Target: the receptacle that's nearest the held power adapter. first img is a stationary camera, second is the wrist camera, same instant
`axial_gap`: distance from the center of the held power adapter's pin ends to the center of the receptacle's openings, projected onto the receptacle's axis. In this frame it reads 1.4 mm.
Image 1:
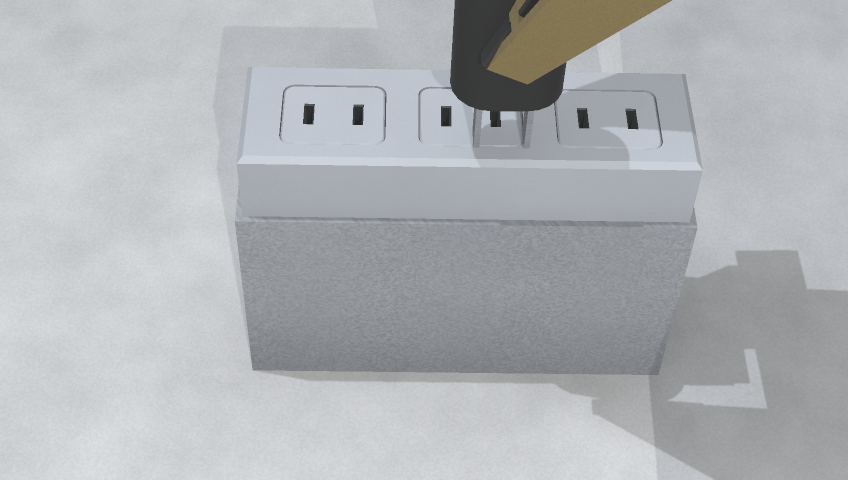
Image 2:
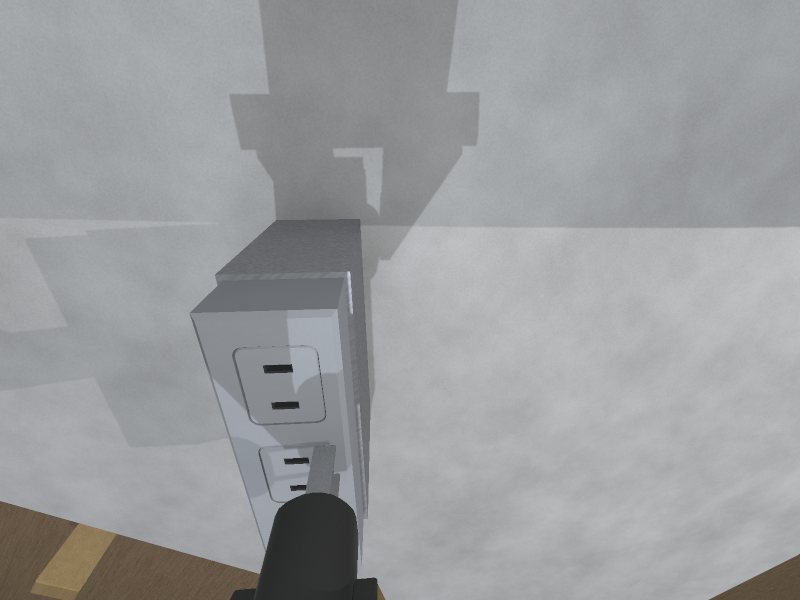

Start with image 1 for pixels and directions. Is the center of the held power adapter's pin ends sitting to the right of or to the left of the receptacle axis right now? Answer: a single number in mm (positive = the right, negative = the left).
8.1
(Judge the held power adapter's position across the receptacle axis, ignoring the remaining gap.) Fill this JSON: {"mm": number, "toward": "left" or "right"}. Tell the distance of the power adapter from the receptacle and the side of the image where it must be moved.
{"mm": 8.1, "toward": "left"}
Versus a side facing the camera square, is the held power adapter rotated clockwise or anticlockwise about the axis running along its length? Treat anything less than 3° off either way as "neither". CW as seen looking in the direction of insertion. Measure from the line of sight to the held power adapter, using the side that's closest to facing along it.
Anticlockwise
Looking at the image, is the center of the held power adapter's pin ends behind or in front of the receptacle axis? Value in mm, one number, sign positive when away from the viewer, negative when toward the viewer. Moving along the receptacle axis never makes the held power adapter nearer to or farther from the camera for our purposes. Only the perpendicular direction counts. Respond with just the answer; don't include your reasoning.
-9.1
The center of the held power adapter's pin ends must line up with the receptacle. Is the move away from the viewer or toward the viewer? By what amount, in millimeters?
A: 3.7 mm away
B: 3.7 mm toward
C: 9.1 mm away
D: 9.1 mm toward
C
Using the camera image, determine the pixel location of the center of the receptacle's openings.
(470, 116)
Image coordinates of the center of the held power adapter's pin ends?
(500, 140)
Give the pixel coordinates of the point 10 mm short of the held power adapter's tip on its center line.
(503, 112)
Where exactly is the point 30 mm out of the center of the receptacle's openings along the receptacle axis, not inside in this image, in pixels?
(476, 27)
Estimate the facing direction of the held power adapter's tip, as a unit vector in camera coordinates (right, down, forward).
[-0.03, 0.64, 0.77]
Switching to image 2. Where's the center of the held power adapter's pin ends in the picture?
(327, 461)
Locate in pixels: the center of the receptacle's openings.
(299, 474)
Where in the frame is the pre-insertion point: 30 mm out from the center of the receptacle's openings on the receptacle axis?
(273, 588)
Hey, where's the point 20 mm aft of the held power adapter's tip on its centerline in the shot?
(318, 529)
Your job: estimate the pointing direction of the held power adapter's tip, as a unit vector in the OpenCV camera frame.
[-0.07, -0.44, 0.89]
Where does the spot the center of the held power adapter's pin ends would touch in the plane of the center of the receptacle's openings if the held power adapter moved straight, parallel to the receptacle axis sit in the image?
(328, 457)
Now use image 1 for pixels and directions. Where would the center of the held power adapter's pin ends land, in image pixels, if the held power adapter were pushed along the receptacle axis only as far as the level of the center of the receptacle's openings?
(500, 143)
